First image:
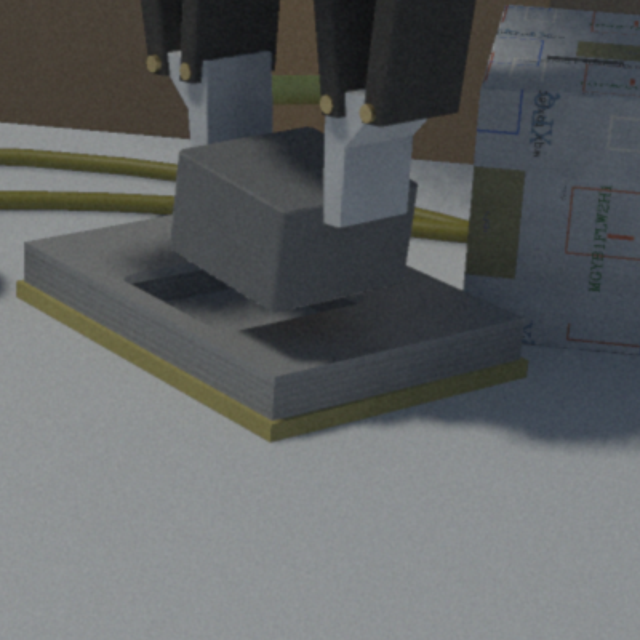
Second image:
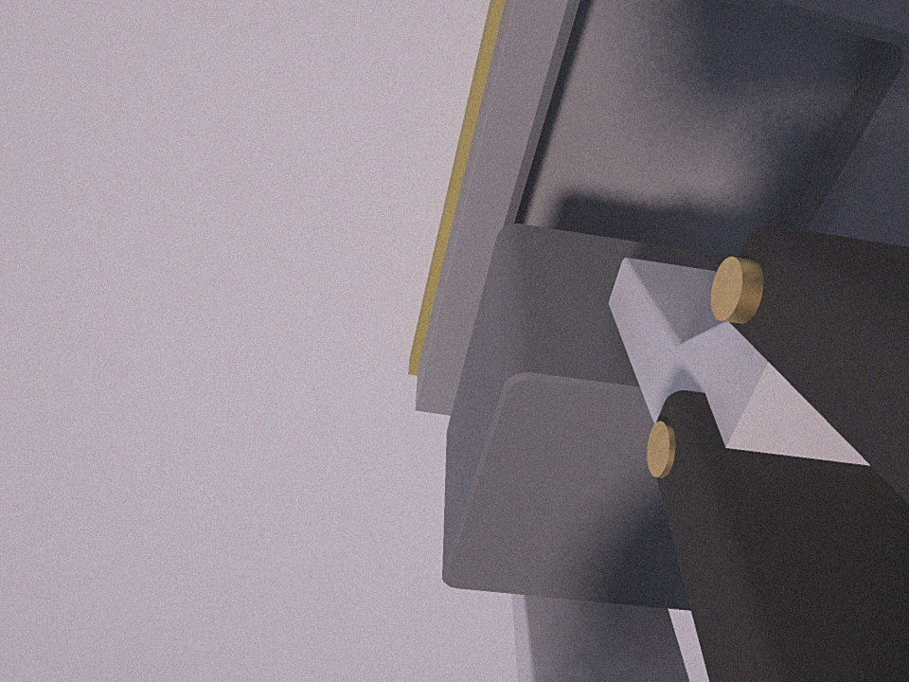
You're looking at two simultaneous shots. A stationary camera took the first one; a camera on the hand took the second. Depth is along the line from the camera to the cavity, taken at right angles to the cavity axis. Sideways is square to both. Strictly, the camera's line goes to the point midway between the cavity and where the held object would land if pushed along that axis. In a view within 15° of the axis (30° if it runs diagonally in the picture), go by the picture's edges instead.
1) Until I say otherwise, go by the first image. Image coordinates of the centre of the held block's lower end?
[286, 265]
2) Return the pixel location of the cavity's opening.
[244, 288]
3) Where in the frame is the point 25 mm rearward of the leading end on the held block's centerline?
[296, 179]
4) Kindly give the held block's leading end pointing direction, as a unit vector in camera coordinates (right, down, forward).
[-0.10, 0.86, 0.51]
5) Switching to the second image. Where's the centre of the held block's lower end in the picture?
[614, 363]
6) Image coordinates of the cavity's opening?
[689, 175]
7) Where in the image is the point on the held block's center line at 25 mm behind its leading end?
[640, 495]
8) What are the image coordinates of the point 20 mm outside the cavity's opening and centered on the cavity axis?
[726, 240]
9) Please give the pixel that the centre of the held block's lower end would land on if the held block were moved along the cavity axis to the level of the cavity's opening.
[598, 304]
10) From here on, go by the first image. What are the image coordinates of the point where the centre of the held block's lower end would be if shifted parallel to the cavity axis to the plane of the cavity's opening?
[283, 320]
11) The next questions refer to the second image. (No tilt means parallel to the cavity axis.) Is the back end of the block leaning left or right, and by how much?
Left, 3°
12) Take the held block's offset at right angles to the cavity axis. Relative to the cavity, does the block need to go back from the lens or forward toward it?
Forward toward the lens, 17.2 mm.
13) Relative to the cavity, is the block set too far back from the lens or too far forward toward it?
Too far back from the lens, 17.2 mm.
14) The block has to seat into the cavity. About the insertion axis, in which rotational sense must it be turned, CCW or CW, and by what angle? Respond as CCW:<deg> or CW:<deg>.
CW:2
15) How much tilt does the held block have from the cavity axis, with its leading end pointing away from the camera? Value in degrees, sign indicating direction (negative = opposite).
-5
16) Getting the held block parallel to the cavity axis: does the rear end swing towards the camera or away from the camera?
towards
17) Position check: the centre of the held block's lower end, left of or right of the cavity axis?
left
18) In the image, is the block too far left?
Yes
